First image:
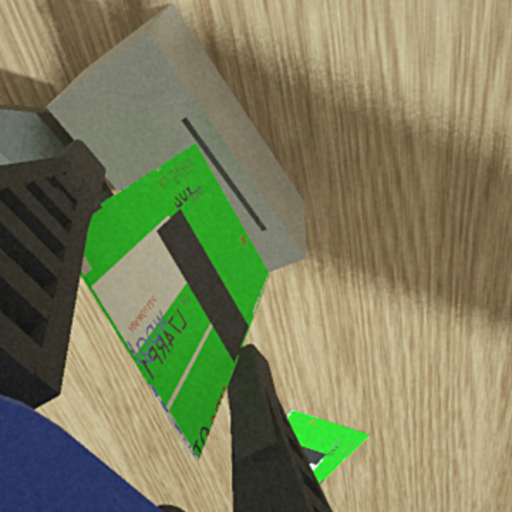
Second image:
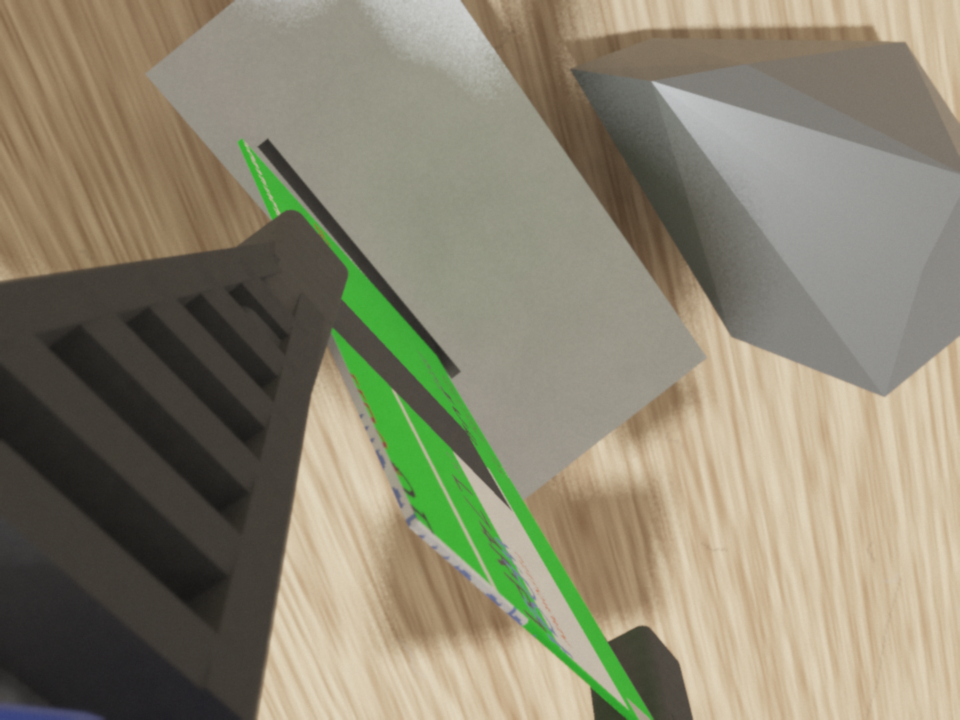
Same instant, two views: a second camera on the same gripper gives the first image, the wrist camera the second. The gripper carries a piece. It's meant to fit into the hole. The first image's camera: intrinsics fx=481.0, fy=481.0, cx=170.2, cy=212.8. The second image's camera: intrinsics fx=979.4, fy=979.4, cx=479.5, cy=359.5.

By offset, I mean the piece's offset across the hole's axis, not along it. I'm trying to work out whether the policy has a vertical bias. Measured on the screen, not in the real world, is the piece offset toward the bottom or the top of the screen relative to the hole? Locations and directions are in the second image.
Top

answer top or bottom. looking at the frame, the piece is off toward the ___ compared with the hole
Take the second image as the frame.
top

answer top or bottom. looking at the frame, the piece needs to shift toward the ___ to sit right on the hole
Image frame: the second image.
bottom

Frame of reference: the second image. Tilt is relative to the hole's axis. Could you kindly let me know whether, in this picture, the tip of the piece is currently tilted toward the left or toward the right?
The tip is tilted toward the left.

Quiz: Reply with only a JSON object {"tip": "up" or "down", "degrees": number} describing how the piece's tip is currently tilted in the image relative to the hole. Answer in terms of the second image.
{"tip": "up", "degrees": 14.6}

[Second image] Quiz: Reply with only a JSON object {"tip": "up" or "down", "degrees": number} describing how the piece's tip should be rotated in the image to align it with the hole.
{"tip": "down", "degrees": 14.6}

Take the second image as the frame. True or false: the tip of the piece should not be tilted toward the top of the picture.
True

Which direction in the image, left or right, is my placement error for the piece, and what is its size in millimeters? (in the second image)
Left, 4.1 mm

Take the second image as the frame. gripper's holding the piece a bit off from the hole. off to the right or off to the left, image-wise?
to the left

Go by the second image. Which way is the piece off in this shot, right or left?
It's off to the left.
